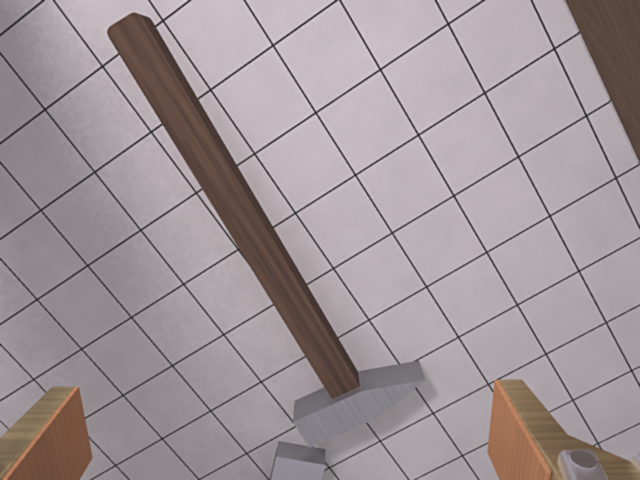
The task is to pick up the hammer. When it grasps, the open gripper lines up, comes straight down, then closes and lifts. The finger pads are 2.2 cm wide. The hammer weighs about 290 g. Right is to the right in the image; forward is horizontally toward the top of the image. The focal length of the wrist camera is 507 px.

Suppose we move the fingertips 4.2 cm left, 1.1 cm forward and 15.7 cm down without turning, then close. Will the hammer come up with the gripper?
No
